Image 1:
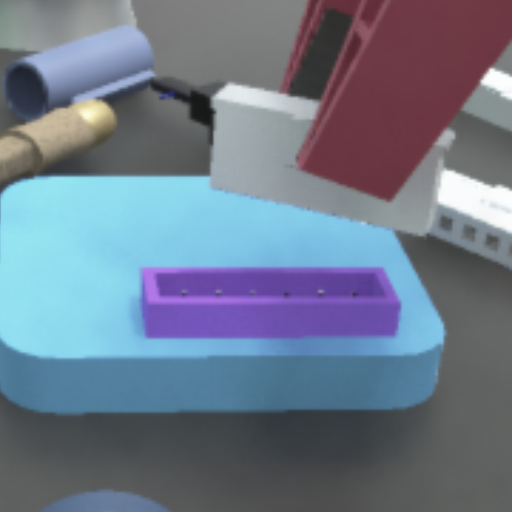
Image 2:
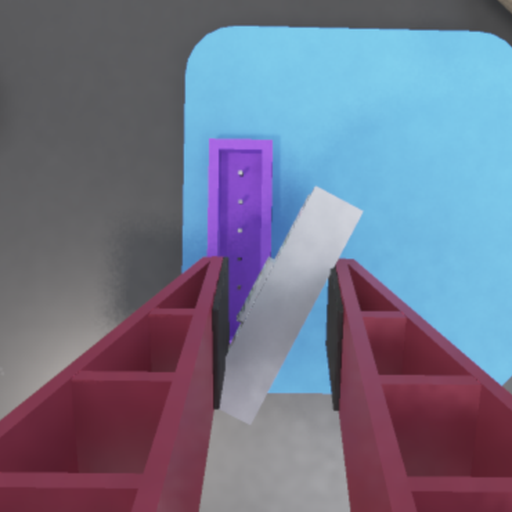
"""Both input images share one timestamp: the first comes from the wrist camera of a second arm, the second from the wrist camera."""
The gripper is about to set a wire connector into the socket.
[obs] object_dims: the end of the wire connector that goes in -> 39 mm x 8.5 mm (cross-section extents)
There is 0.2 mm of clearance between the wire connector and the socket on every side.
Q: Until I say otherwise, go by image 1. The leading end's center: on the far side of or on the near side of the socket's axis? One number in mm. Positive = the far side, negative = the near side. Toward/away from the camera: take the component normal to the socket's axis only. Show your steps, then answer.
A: Leading end at [321, 203], socket at [270, 284]
Gap along the axis ≈ 11.5 mm
Pushed straight in, it lands at [315, 261]
Its miss has a component of 27.3 px to the far side
Scale that way ≈ 2.61 px/mm
Offset = 27.3 / 2.61 = 10.5 mm
Final answer: 10.5

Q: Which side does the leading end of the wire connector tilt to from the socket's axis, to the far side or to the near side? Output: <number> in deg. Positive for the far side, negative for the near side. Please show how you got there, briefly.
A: If it were straight, the wire connector would be seen about 66° from end-on
It's seen about 67° from end-on
Its back end leans 67 - 66 = 1° to the far side, so its leading end points to the near side
Final answer: -1

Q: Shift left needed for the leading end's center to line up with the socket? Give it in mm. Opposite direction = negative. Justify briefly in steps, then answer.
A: Leading end at [321, 203], socket at [270, 284]
Gap along the axis ≈ 11.5 mm
Pushed straight in, it lands at [315, 261]
Its miss has a component of 42.0 px right
Scale that way ≈ 5.69 px/mm
Offset = 42.0 / 5.69 = 7.4 mm
Final answer: 7.4

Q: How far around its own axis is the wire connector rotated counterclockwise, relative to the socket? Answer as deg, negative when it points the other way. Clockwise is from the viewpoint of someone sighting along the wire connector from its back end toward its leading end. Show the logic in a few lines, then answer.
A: Across its leading end, its midline runs from [216, 180] to [429, 229]
Matched to the socket, that would run from [211, 200] to [427, 208]
So it's rolled about 27° clockwise
Final answer: -27

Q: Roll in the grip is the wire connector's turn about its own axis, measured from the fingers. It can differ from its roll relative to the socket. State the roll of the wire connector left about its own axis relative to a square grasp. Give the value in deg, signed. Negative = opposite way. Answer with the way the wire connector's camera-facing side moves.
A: 27
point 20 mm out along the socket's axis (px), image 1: [280, 178]
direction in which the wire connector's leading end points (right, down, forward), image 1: [-0.05, 0.82, 0.58]
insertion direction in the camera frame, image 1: [-0.02, 0.81, 0.59]
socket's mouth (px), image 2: [239, 244]
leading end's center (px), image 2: [280, 295]
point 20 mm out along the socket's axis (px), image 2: [234, 245]
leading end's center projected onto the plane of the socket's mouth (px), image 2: [279, 291]

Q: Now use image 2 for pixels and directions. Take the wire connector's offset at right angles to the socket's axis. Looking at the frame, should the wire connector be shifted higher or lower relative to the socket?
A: Higher

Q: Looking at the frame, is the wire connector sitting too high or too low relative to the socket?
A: Too low
